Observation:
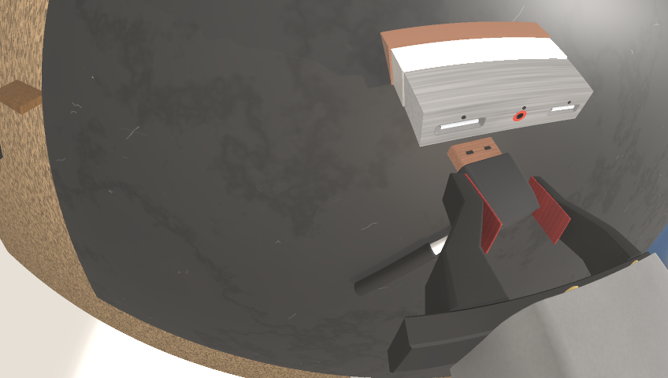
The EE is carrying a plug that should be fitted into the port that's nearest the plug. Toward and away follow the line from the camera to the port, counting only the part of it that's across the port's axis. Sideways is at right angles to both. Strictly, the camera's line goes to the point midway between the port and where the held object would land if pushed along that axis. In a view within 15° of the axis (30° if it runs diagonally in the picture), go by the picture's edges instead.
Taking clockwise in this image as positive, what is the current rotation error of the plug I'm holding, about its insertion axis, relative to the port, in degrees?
+13°
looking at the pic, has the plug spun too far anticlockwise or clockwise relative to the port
clockwise
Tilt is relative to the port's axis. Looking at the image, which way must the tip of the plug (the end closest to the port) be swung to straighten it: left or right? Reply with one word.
right
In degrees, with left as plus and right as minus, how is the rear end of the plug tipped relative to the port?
-8°
